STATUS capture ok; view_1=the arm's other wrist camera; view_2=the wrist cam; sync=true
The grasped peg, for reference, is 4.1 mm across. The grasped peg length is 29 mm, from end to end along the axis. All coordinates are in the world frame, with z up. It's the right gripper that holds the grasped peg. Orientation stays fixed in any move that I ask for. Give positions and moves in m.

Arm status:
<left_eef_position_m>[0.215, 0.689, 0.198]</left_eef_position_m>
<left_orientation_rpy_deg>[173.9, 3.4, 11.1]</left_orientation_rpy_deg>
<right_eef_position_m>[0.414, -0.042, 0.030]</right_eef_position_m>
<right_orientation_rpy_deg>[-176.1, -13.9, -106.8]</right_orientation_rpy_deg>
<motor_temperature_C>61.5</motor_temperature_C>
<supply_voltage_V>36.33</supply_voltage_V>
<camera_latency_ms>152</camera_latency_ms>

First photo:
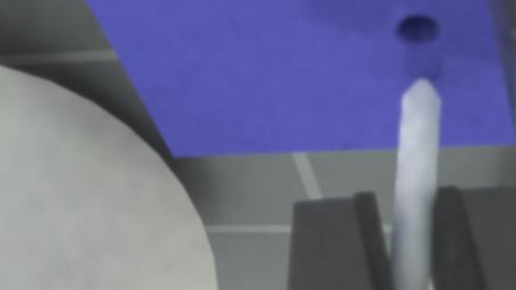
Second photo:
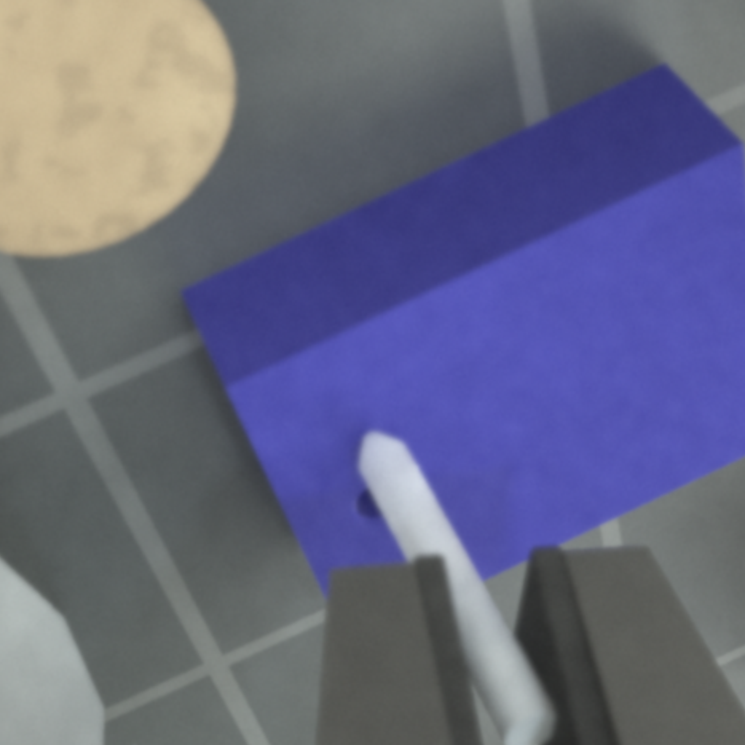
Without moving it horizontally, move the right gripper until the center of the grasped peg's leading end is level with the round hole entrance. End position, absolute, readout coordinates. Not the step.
[0.414, -0.042, 0.030]
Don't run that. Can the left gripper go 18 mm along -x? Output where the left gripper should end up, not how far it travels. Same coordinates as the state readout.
[0.197, 0.689, 0.198]
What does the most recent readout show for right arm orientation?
[-176.1, -13.9, -106.8]
